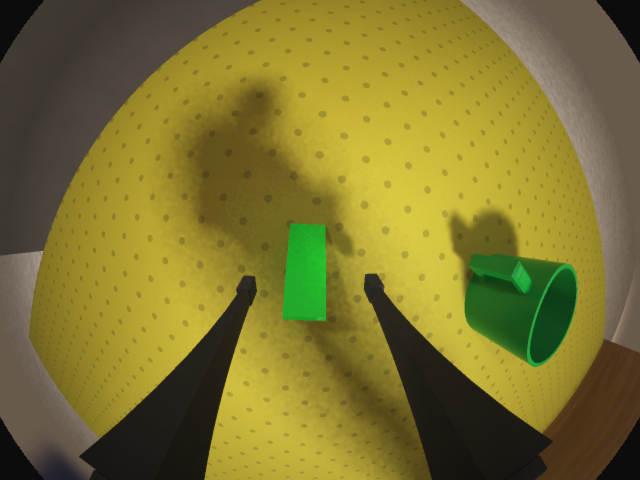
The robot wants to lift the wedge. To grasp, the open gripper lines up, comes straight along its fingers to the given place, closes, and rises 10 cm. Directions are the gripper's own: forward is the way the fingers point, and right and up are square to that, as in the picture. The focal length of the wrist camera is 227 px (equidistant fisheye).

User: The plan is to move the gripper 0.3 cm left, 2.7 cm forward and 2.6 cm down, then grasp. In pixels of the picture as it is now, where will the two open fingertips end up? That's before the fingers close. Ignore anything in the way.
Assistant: [263, 297] and [349, 295]

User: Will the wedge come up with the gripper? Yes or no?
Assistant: Yes

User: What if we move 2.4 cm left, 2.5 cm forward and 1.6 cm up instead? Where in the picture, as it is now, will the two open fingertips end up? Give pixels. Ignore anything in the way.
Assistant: [229, 246] and [323, 245]
